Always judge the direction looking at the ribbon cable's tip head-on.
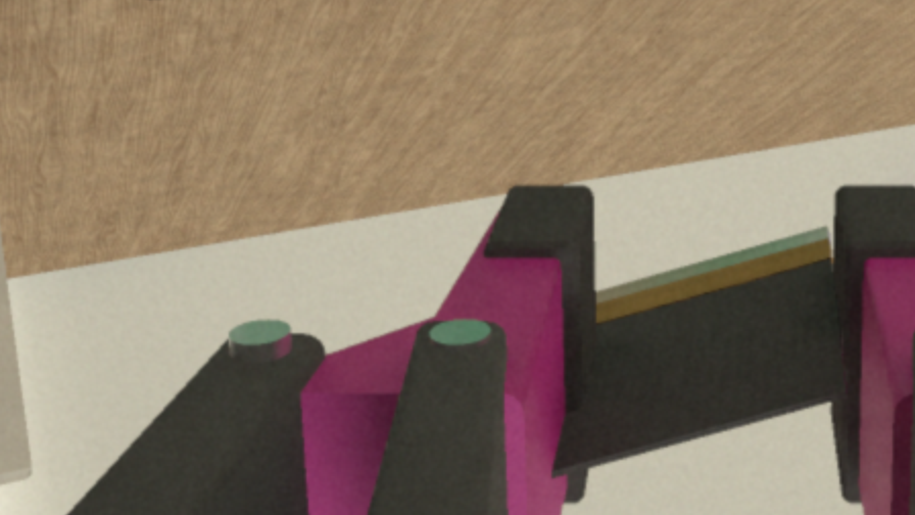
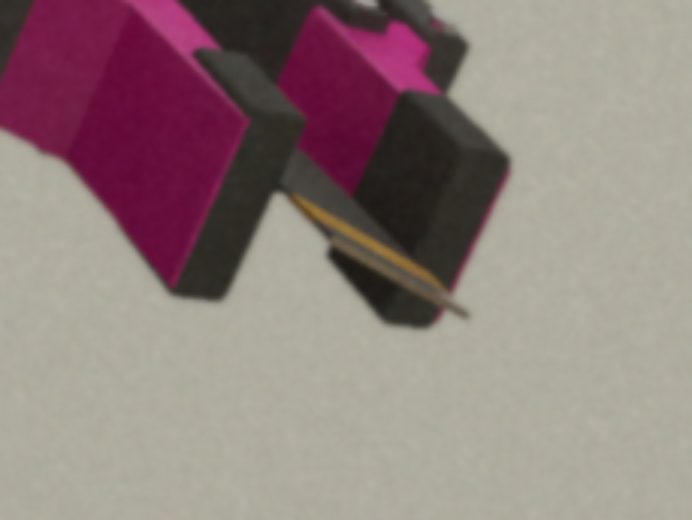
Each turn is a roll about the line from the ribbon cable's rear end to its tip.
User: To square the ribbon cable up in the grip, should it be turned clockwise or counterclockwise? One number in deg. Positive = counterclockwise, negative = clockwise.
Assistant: 17
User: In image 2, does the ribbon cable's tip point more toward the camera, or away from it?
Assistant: toward
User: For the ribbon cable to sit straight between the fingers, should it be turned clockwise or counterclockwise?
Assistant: counterclockwise
